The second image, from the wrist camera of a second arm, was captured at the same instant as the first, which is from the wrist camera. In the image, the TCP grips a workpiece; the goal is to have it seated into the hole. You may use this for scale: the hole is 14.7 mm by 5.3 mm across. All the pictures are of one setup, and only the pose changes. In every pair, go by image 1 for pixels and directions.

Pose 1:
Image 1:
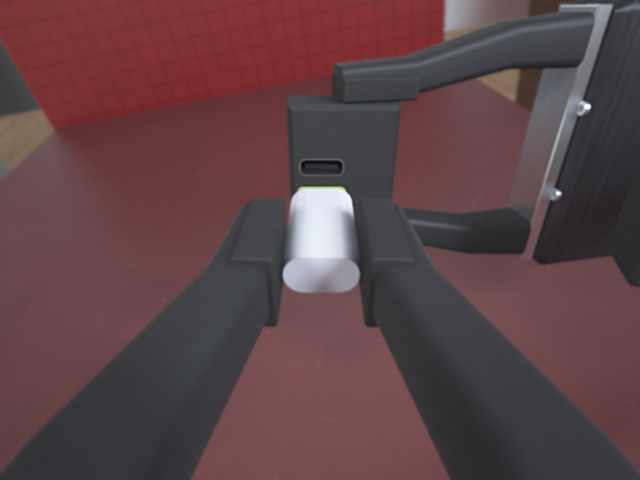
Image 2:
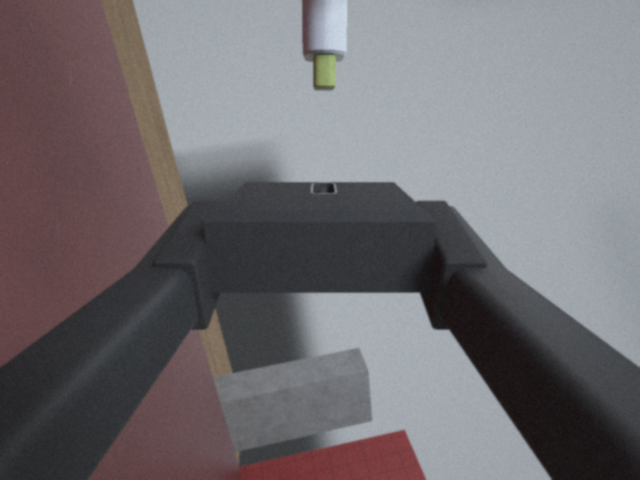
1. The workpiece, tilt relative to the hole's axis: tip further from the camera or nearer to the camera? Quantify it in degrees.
0°

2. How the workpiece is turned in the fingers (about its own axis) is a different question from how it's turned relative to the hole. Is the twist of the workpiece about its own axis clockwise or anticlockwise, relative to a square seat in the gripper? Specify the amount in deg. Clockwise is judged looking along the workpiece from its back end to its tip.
0°

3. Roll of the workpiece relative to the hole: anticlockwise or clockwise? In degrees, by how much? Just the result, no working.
0°

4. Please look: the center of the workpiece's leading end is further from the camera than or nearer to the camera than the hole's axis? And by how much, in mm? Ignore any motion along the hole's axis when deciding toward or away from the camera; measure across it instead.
0.0 mm

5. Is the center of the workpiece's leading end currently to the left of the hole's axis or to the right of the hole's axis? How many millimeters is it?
0.0 mm

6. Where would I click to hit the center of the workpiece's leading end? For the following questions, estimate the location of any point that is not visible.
(321, 194)

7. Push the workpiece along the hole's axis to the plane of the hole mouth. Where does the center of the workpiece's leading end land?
(321, 167)

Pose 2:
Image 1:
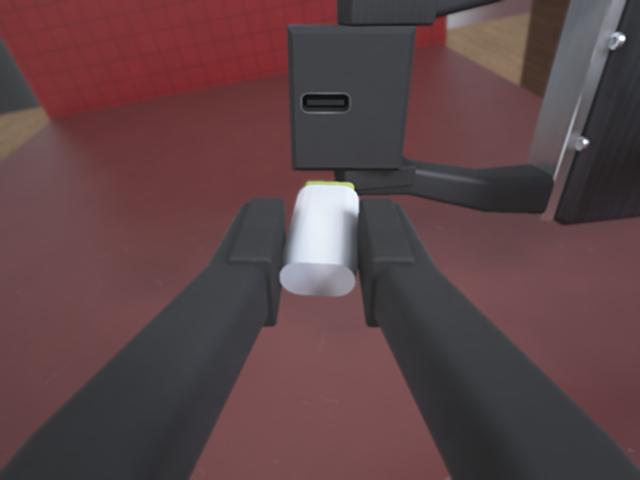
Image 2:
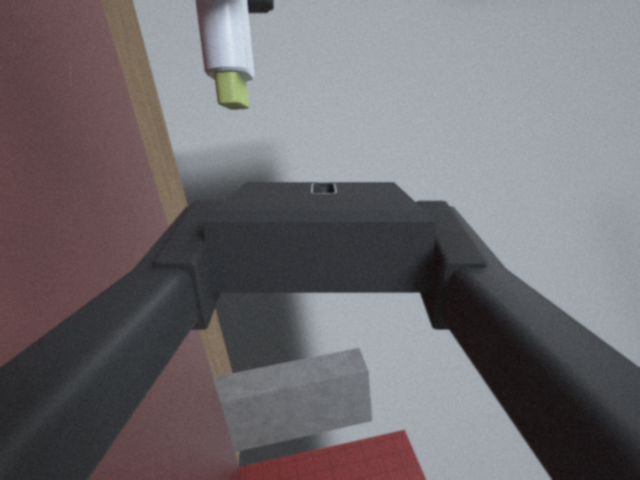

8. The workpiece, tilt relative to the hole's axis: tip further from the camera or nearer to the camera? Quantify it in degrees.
nearer, 4°

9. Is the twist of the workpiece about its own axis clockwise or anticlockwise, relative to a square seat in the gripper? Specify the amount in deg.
0°

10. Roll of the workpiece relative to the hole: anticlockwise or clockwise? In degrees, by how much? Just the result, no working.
0°

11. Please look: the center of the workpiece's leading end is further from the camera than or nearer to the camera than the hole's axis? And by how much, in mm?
further, 20.6 mm

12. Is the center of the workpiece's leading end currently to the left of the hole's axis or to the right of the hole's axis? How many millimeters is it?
right, 0.1 mm

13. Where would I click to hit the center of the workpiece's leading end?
(329, 189)

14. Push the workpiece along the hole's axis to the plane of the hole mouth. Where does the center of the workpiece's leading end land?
(328, 166)

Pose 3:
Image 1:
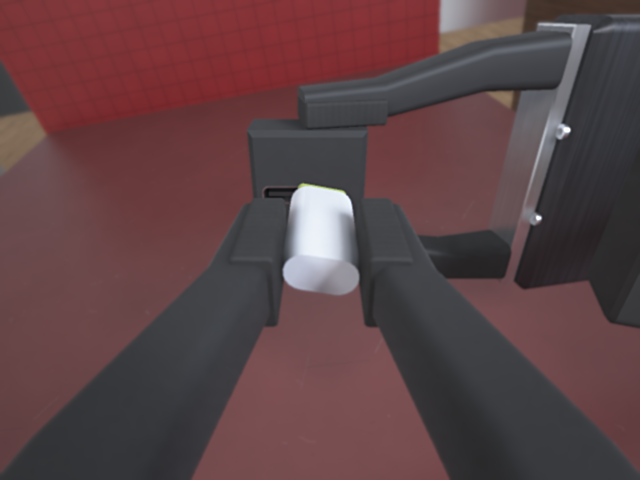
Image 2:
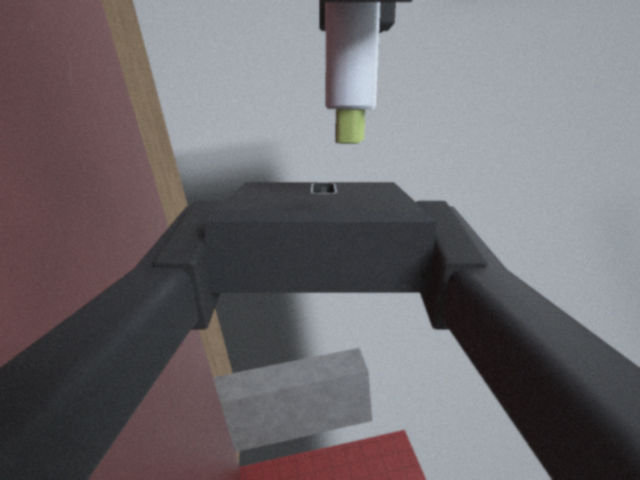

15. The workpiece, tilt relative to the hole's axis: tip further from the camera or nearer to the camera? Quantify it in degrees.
0°

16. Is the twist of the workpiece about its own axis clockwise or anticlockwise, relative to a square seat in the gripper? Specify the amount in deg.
clockwise, 11°

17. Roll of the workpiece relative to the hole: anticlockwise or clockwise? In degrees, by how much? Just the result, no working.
clockwise, 11°

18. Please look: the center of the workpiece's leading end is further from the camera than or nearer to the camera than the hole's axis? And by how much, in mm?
nearer, 6.8 mm

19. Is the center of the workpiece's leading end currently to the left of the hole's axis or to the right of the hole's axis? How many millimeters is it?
right, 10.9 mm

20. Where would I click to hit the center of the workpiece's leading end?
(321, 194)

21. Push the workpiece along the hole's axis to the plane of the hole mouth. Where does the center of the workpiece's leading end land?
(321, 179)

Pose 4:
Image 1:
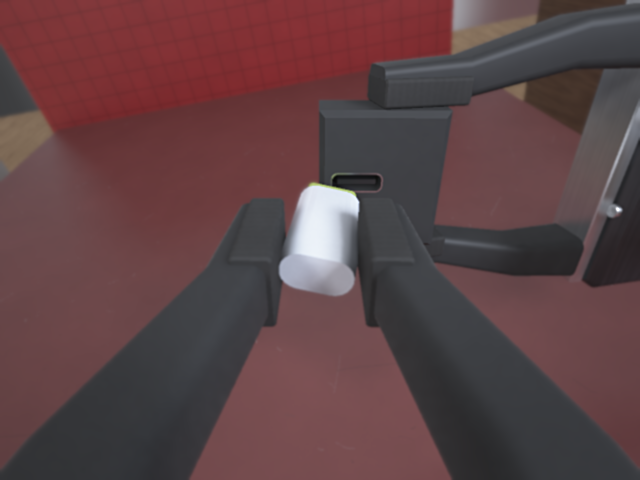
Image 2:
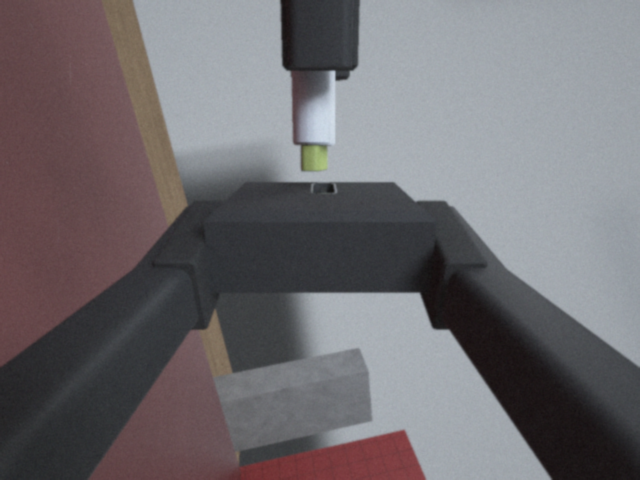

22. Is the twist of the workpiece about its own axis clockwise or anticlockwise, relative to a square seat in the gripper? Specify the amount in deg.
clockwise, 11°

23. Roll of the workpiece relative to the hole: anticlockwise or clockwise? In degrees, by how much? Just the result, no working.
clockwise, 11°

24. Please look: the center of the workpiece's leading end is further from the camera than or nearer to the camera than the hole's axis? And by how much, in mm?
further, 1.2 mm

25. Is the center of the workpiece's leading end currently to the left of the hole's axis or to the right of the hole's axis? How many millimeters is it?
left, 7.8 mm

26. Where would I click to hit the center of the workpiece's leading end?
(331, 194)

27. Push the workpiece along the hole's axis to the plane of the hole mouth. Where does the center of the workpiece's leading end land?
(331, 189)

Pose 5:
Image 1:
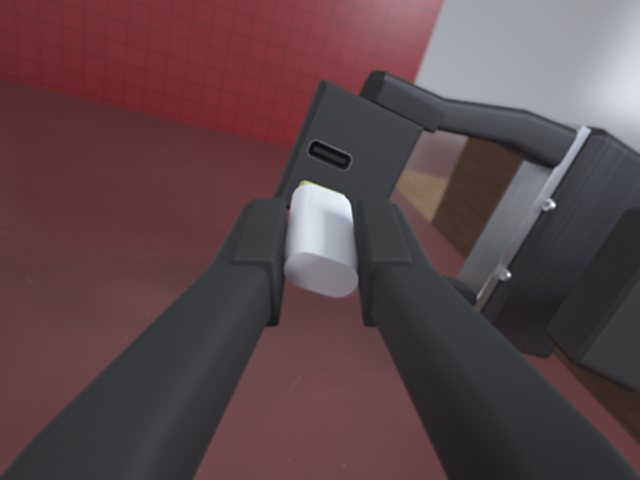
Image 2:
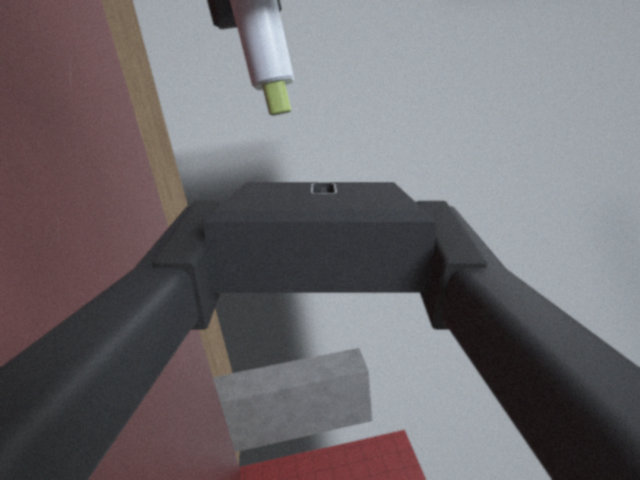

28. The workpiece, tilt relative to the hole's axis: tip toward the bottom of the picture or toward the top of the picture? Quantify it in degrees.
up, 11°

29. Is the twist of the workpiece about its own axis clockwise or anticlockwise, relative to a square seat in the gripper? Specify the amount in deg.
clockwise, 21°

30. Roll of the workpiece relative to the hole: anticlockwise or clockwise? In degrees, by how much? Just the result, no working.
anticlockwise, 3°

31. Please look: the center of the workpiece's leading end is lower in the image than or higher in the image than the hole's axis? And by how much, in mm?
lower, 9.0 mm

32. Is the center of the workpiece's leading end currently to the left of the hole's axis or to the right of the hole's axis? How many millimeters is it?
left, 4.4 mm

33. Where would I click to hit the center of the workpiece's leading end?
(321, 194)

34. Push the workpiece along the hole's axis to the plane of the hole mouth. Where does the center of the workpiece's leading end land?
(316, 183)

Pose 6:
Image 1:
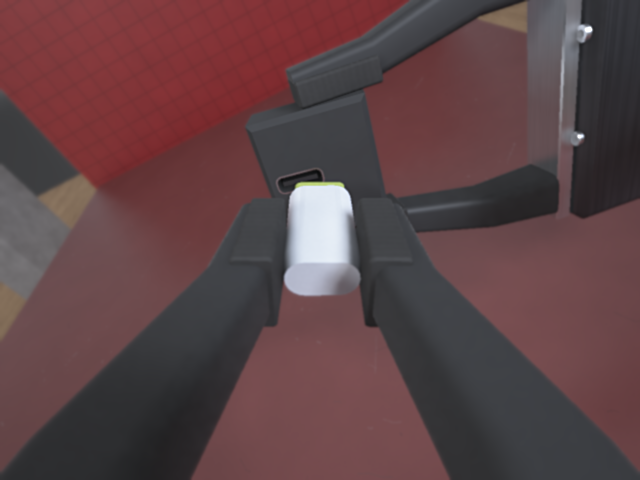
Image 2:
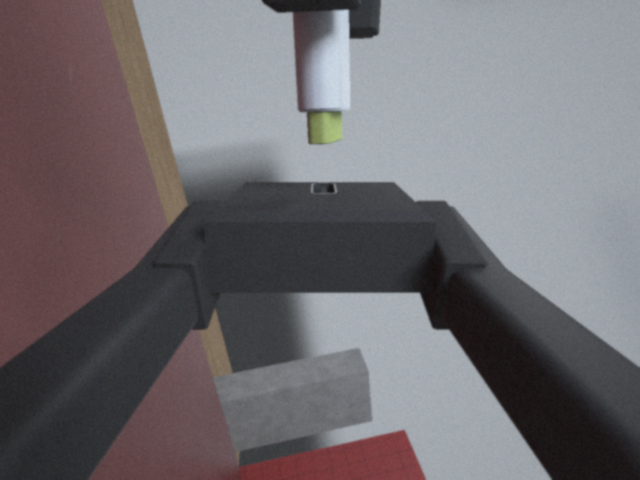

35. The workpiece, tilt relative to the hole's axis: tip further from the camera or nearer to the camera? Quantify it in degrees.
nearer, 2°

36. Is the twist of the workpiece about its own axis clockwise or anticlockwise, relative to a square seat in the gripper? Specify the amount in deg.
0°

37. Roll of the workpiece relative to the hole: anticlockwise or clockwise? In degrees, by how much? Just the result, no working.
clockwise, 16°

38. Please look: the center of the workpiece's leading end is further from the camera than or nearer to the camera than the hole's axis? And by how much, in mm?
nearer, 2.6 mm

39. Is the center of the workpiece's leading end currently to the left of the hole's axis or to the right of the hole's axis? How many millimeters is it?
right, 6.1 mm

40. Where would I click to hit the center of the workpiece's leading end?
(319, 189)

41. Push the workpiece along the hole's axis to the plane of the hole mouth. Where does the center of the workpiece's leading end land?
(319, 174)
